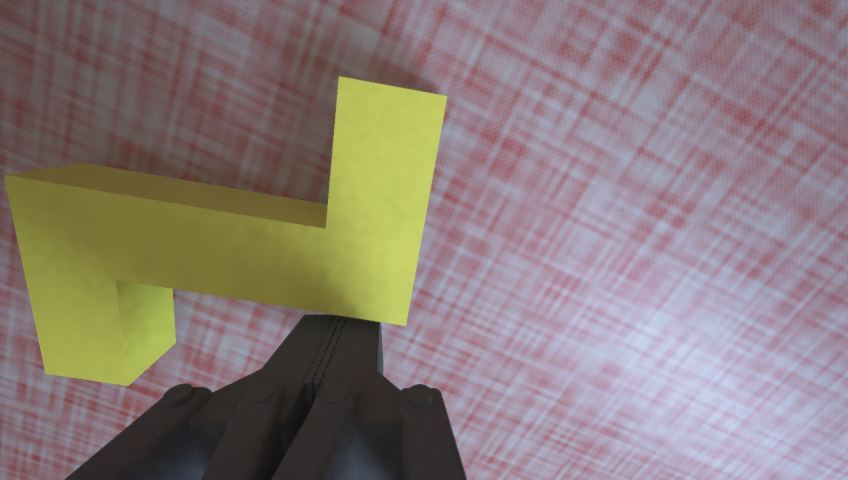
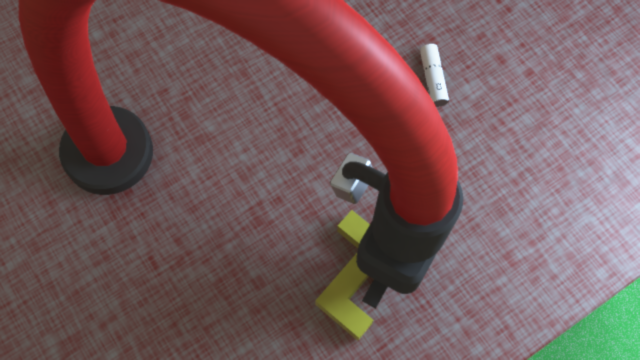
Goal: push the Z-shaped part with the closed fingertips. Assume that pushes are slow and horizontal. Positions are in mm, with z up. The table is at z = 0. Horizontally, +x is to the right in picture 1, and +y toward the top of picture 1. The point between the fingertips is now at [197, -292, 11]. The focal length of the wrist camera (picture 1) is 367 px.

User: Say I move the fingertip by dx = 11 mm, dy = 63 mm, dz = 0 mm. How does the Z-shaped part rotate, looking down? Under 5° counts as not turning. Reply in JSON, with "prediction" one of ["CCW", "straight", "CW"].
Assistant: {"prediction": "CCW"}

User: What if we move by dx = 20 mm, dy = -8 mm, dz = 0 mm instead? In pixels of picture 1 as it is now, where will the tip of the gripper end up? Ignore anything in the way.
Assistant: [418, 366]
